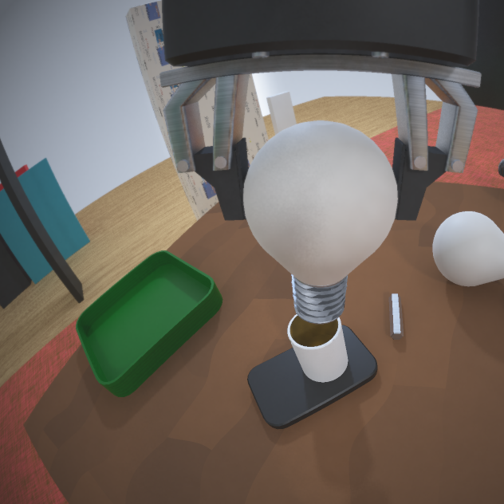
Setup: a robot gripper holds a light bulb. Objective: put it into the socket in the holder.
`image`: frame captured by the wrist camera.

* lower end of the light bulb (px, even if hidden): [319, 306]
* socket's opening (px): [313, 326]
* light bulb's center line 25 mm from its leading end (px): [319, 267]
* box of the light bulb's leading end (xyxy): [296, 289, 342, 323]
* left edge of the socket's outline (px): [290, 333]
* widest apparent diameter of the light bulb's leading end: 47 px
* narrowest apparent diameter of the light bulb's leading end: 34 px
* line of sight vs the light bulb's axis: 43°
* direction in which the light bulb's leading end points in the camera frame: [-0.01, 0.77, 0.64]
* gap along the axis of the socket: 16.6 mm
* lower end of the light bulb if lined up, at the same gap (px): [307, 306]
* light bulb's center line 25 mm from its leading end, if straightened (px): [309, 268]
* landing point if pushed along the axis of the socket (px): [324, 326]
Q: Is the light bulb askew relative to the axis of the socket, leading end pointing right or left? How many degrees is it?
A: 10° left
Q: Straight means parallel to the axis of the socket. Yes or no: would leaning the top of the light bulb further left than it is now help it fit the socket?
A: yes
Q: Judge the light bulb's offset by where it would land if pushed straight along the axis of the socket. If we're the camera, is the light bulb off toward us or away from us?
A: toward us
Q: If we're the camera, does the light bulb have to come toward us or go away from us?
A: away from us
